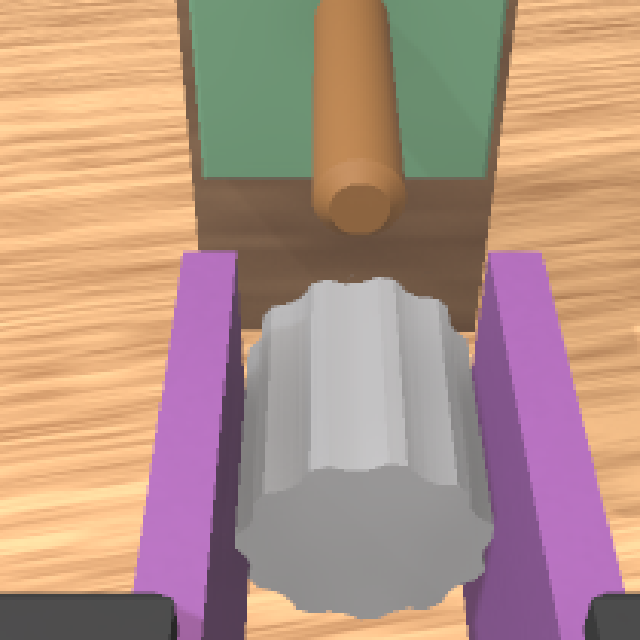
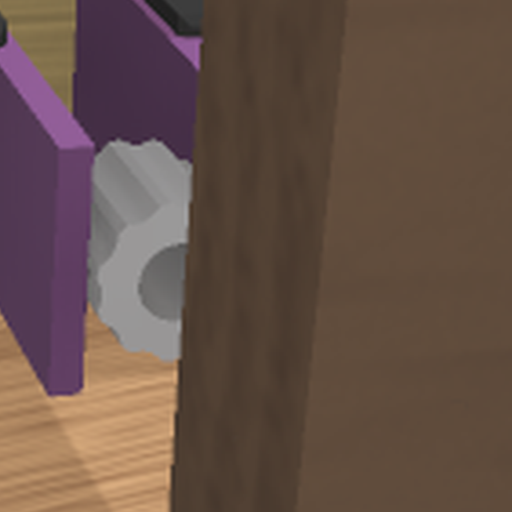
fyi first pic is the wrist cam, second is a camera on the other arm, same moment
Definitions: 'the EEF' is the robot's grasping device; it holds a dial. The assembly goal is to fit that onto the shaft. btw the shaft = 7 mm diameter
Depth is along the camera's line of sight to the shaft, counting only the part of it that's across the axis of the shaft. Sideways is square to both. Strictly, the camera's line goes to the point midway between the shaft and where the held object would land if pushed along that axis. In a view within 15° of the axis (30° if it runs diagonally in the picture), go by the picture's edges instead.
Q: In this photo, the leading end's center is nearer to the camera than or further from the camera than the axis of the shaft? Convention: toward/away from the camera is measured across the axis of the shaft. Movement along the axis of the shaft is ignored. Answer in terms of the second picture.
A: Further
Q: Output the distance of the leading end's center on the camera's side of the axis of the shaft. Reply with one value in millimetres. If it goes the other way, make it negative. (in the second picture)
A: -3.5
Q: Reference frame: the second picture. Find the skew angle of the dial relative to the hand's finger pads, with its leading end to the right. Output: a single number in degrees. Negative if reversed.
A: 0
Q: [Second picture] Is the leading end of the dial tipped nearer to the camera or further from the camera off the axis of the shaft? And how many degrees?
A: 1° nearer
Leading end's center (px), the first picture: [358, 361]
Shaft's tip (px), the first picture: [360, 209]
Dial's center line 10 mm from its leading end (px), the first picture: [361, 475]
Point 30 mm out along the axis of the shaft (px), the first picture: [375, 541]
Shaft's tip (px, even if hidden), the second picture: [223, 298]
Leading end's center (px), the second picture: [178, 282]
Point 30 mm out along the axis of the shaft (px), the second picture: [116, 160]
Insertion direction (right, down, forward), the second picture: [0.30, 0.47, -0.83]
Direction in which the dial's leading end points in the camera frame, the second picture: [0.30, 0.46, -0.84]
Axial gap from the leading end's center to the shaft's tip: 11.8 mm
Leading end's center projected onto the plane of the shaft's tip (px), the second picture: [224, 342]
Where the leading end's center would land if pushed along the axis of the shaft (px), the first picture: [354, 253]
